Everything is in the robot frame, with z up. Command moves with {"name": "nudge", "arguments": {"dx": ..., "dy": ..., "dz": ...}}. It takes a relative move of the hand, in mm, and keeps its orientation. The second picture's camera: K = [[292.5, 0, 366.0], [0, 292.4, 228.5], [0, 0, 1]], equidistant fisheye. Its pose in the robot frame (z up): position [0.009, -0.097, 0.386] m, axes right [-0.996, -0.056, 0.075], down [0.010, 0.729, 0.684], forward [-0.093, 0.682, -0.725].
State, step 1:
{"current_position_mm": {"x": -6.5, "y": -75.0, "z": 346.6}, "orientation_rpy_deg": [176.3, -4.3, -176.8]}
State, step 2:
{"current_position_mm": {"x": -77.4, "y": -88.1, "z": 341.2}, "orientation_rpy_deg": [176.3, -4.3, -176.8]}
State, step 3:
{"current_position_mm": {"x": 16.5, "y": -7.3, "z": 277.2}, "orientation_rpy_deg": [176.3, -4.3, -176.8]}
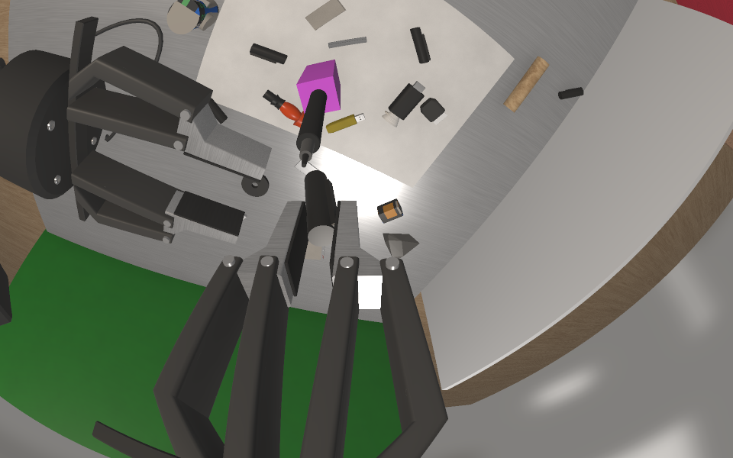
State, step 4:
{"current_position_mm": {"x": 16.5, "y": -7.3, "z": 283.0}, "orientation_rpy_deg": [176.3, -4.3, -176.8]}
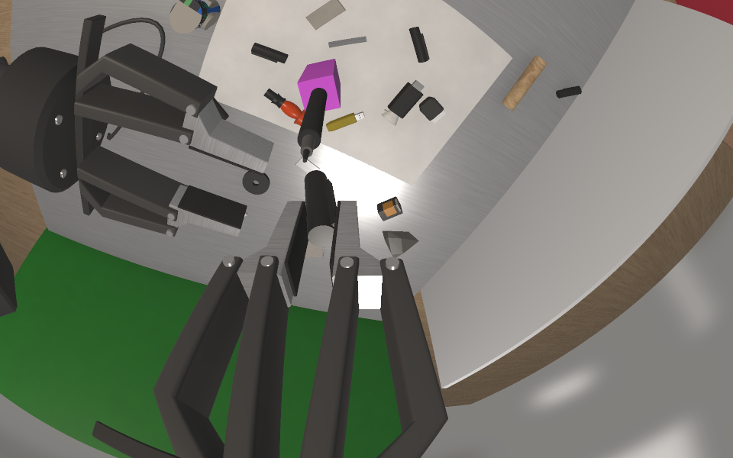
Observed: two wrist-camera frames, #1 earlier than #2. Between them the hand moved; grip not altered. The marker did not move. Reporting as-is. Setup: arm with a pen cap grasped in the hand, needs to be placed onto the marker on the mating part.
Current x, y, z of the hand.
{"x": 16.5, "y": -7.3, "z": 283.0}
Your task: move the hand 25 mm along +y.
{"name": "nudge", "arguments": {"dx": 0.0, "dy": 25.0, "dz": 0.0}}
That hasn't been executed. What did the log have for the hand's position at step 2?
{"x": -77.4, "y": -88.1, "z": 341.2}
